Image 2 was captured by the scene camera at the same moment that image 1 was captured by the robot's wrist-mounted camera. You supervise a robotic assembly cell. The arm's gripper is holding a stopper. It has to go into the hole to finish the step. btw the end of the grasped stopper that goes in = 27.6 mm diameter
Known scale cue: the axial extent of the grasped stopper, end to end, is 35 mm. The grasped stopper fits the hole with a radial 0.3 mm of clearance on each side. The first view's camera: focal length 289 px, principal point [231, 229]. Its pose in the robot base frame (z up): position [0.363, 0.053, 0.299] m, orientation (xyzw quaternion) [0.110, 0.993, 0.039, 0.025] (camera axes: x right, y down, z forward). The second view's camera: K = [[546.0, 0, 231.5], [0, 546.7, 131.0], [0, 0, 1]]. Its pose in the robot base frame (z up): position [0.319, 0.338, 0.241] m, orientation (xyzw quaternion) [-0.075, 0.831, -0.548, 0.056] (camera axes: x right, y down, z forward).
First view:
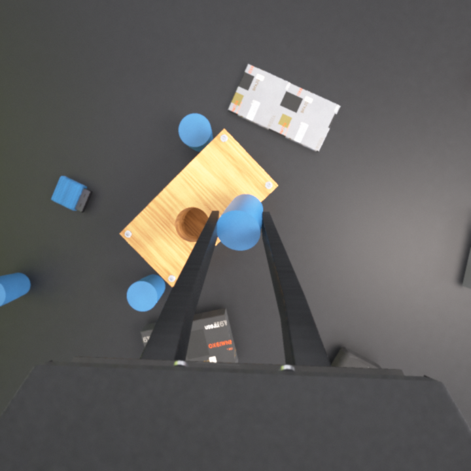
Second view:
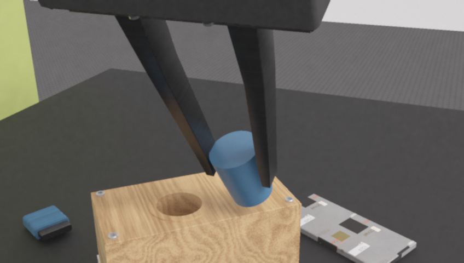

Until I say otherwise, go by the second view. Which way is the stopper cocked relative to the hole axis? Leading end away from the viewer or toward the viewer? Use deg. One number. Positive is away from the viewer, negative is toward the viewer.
17
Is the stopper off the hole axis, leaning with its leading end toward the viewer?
No
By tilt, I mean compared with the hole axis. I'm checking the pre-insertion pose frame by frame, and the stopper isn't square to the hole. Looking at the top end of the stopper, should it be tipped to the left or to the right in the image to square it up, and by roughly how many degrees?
To the right, about 18°
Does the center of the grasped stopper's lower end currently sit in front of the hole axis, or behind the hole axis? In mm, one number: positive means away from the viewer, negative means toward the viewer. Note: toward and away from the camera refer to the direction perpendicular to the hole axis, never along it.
-7.7
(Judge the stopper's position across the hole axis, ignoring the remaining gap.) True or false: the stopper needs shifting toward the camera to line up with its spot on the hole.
False
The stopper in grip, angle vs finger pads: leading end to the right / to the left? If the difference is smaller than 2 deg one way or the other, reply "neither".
Right
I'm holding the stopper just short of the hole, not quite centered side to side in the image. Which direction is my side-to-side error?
Rightward.
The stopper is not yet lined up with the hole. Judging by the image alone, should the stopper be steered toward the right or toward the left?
Toward the left
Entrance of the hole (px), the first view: [192, 224]
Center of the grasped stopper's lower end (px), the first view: [246, 209]
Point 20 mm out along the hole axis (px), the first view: [187, 226]
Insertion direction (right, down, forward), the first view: [0.04, -0.08, 1.00]
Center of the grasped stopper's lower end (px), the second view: [252, 190]
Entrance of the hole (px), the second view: [179, 203]
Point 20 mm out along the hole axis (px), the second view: [177, 174]
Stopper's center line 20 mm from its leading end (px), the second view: [242, 167]
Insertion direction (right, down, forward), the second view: [0.01, 0.92, 0.39]
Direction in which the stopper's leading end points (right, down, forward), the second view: [0.31, 0.72, 0.62]
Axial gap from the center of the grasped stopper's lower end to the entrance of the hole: 12.1 mm
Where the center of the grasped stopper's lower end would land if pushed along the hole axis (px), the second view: [252, 208]
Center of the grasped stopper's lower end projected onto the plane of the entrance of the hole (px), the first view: [246, 209]
